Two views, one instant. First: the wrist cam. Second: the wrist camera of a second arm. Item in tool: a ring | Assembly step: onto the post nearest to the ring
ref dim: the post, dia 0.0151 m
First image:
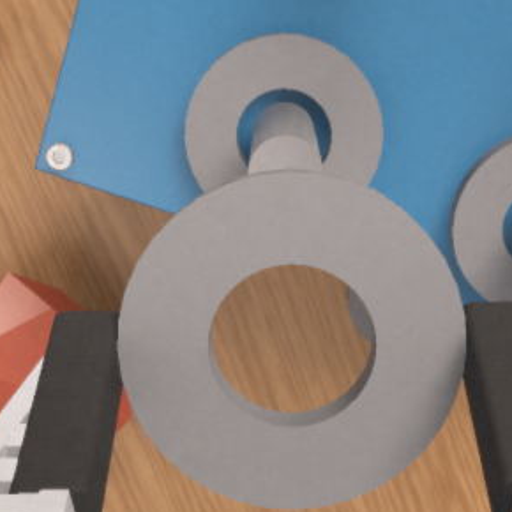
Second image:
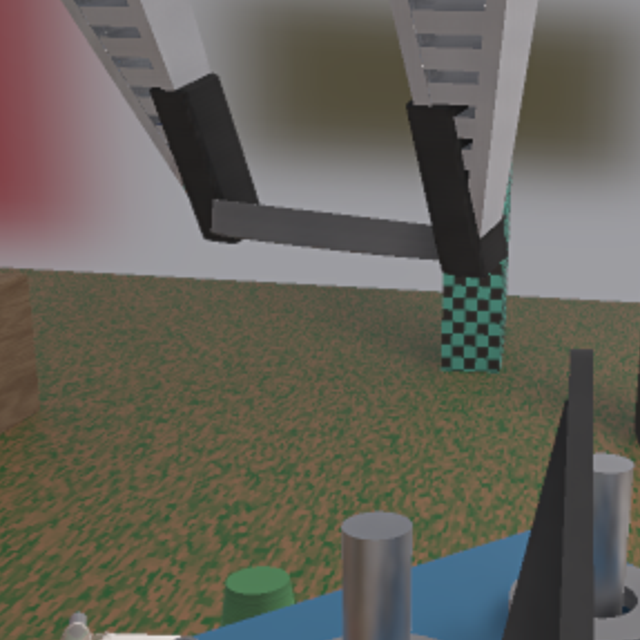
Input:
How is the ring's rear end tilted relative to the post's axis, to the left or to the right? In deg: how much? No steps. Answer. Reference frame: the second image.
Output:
4.5° right

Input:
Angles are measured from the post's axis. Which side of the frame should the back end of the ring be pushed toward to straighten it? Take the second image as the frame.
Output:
Left

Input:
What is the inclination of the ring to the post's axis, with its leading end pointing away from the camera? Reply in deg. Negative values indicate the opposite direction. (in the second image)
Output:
-6.3

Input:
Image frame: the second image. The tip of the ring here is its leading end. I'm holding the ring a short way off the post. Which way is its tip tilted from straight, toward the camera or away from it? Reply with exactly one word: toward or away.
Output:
toward

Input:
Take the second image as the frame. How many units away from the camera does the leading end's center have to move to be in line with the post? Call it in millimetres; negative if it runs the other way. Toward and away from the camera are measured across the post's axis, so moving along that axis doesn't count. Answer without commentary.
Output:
8.2

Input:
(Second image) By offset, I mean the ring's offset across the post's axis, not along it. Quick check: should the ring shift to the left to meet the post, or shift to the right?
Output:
It should shift to the right.
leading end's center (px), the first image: [292, 335]
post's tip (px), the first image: [285, 172]
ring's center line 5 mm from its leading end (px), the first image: [292, 345]
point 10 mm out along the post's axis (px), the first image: [285, 183]
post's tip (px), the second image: [377, 525]
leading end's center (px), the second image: [345, 247]
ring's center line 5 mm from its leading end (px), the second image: [347, 220]
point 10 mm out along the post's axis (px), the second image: [377, 482]
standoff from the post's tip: 61.0 mm
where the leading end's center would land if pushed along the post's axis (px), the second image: [346, 542]
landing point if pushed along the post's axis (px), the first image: [287, 222]

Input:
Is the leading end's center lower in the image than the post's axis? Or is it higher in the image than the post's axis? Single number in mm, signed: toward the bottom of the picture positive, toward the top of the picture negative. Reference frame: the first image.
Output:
10.3

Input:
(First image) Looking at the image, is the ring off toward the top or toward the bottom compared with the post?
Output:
It's off toward the bottom of the image.
